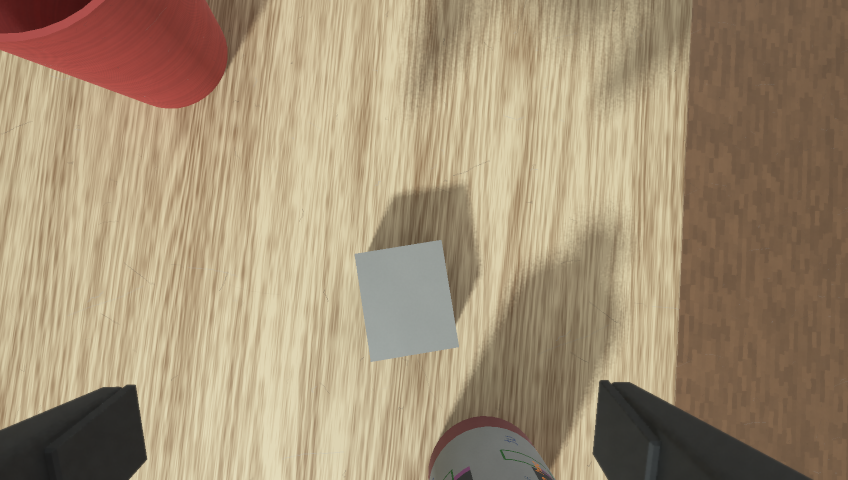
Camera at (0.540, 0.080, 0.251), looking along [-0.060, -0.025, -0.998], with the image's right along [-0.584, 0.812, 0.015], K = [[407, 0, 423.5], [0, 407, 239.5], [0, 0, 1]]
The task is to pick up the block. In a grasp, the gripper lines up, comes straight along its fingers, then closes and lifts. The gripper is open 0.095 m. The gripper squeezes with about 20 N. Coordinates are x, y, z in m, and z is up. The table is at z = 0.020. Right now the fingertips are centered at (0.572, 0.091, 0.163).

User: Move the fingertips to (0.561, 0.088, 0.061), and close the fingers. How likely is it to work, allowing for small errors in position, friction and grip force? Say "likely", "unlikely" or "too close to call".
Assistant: too close to call

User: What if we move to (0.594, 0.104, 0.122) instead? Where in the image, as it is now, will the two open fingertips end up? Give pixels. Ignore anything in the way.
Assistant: (222, 459) and (533, 455)

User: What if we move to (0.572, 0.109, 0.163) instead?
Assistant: (214, 474) and (667, 469)
